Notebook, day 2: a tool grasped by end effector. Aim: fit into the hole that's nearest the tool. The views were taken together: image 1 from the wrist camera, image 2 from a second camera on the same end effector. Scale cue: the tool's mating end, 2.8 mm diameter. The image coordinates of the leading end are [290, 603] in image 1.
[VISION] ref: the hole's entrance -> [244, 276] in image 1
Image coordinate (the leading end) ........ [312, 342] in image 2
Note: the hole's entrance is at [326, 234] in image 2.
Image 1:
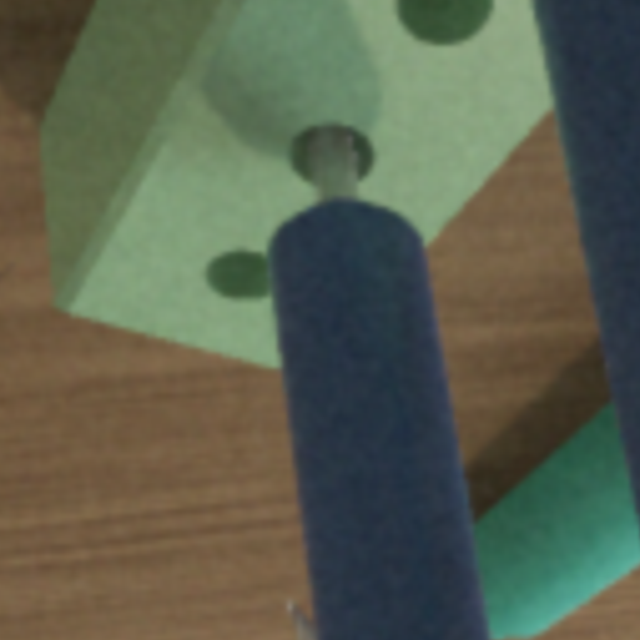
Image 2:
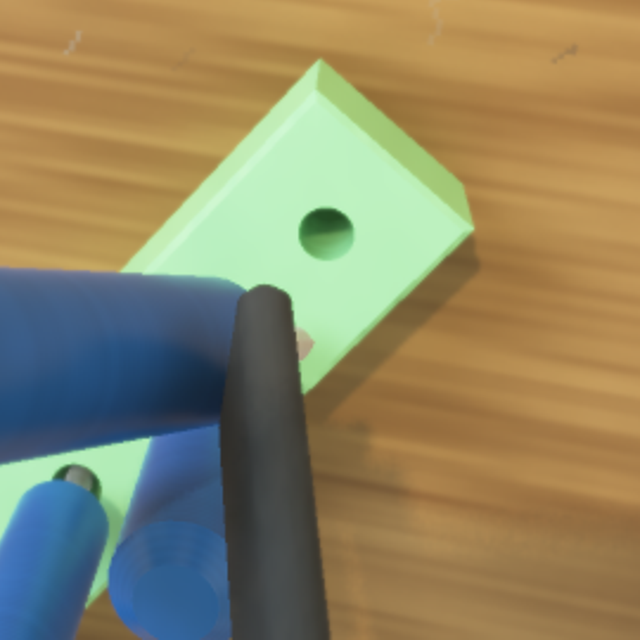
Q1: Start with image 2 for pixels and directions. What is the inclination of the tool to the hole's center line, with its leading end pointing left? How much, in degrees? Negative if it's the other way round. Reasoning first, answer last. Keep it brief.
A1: Leading end at [312, 342]
30 mm back along its center line: [137, 354]
If it were straight, that would be at [295, 547]
The difference has a component of 174.6 px left
At about 16.97 px/mm, that's 174.6 / 16.97 = 10.3 mm
Its back end leans asin(10.3 / 30) = 20° that way, so its leading end points right
Final answer: -20
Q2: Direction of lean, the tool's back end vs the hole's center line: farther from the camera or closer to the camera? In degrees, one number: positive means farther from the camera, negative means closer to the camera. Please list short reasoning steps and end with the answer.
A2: Leading end at [312, 342]
30 mm back along its center line: [137, 354]
If it were straight, that would be at [295, 547]
The difference has a component of 144.6 px closer to the camera
At about 15.53 px/mm, that's 144.6 / 15.53 = 9.3 mm
Its back end leans asin(9.3 / 30) = 18° that way, so its leading end points farther from the camera
Final answer: -18
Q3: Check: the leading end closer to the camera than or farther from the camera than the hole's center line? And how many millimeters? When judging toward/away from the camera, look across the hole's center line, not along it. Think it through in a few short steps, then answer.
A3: Image 2: leading end at [312, 342], hole at [326, 234]
Image 1: leading end at [290, 603], hole at [244, 276]
Let g be the gap along the axis, d the offset away from image 2's camera, and s the offset to the right in image 2
s ≈ -0.4 mm
In image 2 it looks 8.6 mm out along the axis: 0.32 g + 0.95 d = 8.6
In image 1 it looks 19.9 mm out along the axis: 0.79 g - 0.6 d + 0.09 s = 19.9
Solving: g = 25.6 mm, d = 0.4 mm
Final answer: 0.4 mm farther
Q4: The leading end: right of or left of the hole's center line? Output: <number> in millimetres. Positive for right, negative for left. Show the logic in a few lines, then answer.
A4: Leading end at [312, 342], hole at [326, 234]
Gap along the axis ≈ 25.5 mm
Pushed straight in, it lands at [321, 239]
Its miss has a component of 4.5 px left
Scale that way ≈ 10.38 px/mm
Offset = 4.5 / 10.38 = 0.4 mm
Final answer: -0.4
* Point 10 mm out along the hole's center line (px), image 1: [260, 400]
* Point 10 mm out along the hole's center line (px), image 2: [323, 269]
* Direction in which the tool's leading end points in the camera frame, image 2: [0.48, 0.15, 0.87]
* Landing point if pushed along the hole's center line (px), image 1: [248, 270]
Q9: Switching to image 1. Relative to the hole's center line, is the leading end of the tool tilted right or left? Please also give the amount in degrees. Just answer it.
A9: 23° left
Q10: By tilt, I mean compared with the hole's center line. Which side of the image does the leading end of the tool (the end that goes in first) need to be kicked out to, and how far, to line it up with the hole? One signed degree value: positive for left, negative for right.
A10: -23°
